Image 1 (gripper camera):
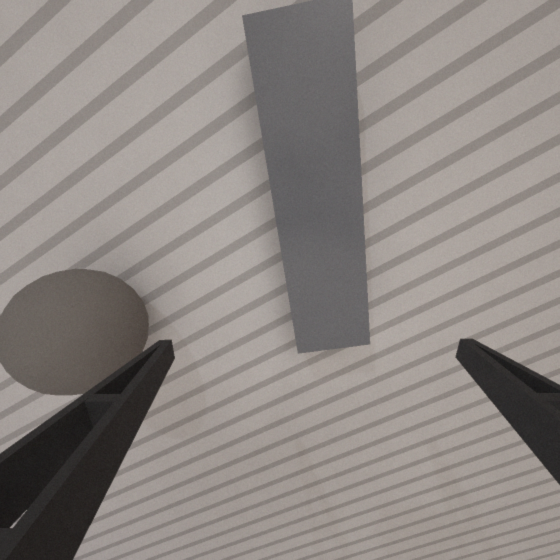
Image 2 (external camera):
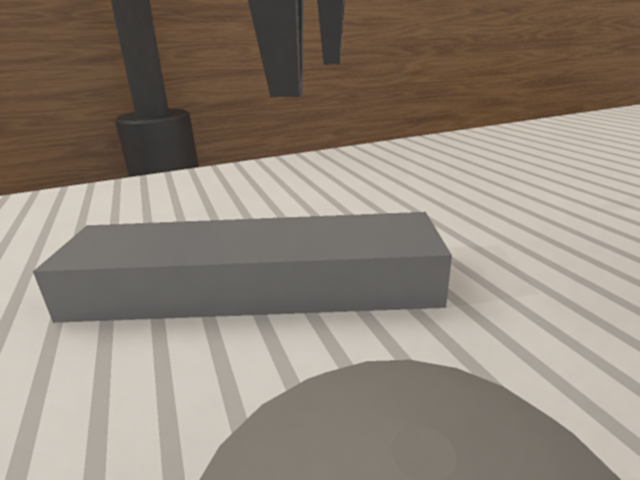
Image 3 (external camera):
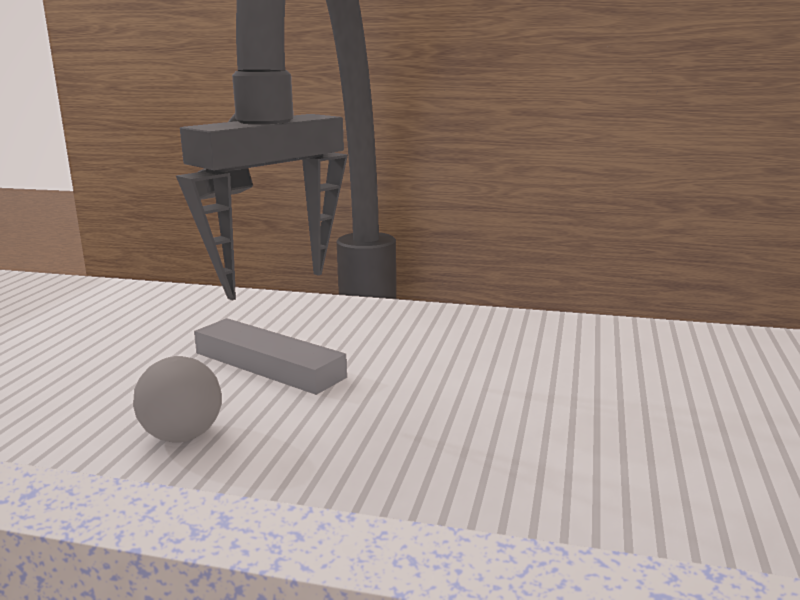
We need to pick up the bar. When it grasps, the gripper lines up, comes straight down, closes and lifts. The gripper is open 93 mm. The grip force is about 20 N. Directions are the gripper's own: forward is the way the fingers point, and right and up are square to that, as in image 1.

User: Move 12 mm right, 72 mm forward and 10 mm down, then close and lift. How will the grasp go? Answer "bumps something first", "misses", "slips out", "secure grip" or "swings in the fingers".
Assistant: secure grip

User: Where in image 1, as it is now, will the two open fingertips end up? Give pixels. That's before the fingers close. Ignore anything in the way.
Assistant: [241, 289] and [402, 288]

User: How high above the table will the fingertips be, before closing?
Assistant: 21 mm
